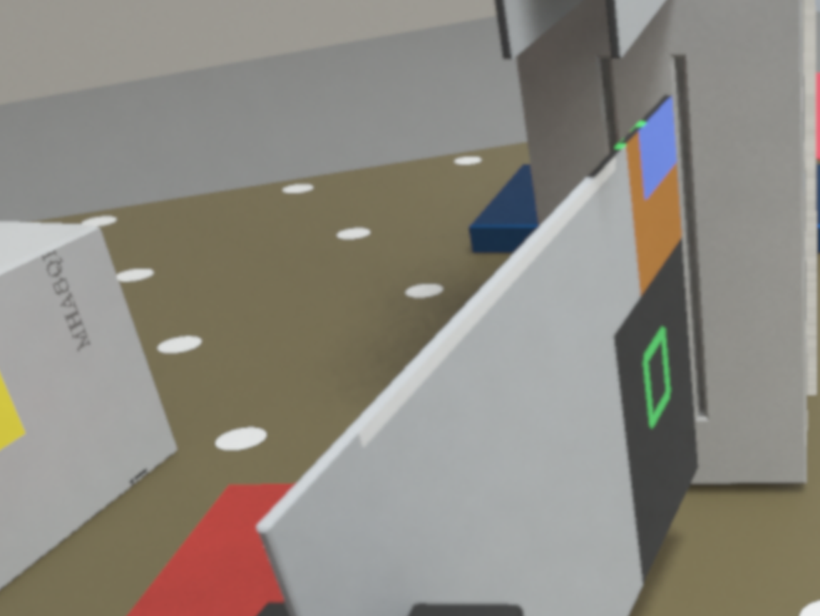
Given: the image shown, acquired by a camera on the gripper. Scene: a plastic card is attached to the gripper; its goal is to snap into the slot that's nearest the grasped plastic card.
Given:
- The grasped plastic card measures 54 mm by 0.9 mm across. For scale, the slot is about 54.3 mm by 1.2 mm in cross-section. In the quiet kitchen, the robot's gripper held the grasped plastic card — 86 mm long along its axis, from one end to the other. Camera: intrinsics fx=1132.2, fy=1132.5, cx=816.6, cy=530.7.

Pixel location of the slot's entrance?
(690, 254)

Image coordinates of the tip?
(683, 300)

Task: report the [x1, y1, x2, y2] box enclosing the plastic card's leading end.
[666, 106, 698, 459]

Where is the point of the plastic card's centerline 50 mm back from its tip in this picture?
(545, 524)

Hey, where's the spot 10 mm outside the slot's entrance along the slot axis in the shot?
(684, 277)

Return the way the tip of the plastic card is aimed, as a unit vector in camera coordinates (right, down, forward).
[0.19, -0.61, 0.77]

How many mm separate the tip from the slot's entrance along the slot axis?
19 mm

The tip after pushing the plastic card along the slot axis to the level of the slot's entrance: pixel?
(696, 253)

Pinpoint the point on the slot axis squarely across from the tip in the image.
(677, 301)

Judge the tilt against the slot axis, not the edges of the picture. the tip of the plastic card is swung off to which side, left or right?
right

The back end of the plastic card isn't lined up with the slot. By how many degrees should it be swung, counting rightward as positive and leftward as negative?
+9°

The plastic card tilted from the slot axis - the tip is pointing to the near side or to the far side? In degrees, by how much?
near side, 9°

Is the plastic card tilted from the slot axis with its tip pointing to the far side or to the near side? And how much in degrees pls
near side, 9°

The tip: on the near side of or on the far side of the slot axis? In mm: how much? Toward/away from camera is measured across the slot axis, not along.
0 mm

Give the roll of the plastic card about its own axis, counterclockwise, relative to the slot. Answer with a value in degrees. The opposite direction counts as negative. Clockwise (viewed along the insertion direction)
-1

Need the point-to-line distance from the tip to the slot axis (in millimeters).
1 mm
